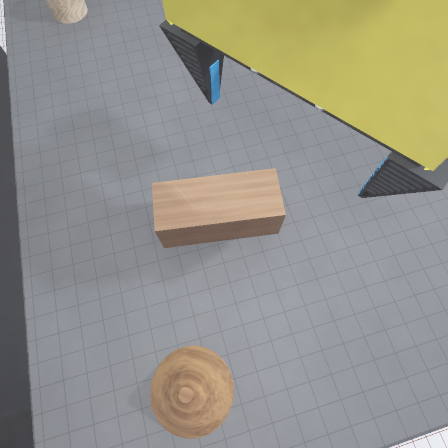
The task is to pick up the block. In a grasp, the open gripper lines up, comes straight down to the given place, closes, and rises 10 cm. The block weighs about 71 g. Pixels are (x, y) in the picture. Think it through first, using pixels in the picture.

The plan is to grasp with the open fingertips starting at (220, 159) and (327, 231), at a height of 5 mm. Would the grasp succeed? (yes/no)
Way in: clear.
The fingers overlap it by 32 mm from their tips.
They meet a corner or a slope.
That's too steep for friction to hold.
Answer: no
